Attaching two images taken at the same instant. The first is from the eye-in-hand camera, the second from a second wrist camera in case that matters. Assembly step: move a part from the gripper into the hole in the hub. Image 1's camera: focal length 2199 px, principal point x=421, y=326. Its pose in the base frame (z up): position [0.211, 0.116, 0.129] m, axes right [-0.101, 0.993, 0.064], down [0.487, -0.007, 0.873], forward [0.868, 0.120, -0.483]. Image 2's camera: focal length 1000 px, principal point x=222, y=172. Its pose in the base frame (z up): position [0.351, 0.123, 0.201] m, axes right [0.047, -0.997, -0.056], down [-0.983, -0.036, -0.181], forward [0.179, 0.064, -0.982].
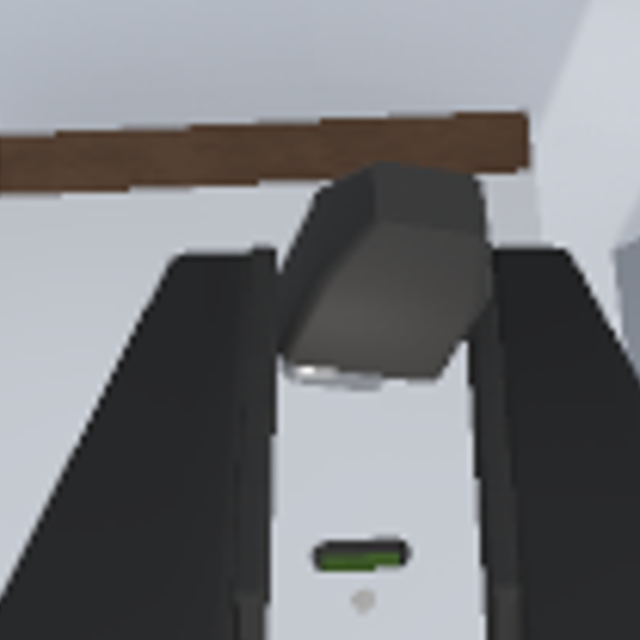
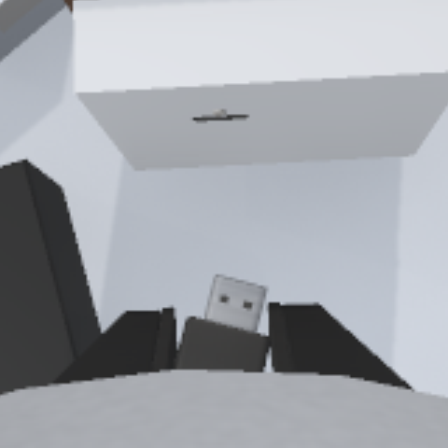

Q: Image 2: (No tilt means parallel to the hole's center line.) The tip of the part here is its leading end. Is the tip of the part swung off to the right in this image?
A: Yes.
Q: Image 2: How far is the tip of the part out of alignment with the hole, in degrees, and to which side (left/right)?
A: 17 degrees, right
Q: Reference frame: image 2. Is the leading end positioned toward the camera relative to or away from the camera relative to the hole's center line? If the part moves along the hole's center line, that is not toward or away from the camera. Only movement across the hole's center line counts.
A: away
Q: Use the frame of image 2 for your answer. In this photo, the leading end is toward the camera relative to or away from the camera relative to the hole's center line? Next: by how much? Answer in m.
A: 0.0047 m away
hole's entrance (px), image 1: x=361, y=555
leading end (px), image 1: x=331, y=375
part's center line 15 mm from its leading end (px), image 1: x=387, y=273
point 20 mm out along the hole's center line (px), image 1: x=358, y=453
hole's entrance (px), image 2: x=220, y=118
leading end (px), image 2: x=241, y=280
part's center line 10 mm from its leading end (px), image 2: x=224, y=345
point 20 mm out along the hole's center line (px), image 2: x=226, y=250
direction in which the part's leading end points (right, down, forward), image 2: [0.25, -0.96, 0.14]
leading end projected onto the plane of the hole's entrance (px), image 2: x=234, y=124
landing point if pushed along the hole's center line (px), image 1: x=338, y=505
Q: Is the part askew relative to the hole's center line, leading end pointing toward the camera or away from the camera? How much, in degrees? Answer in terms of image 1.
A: 2 degrees toward
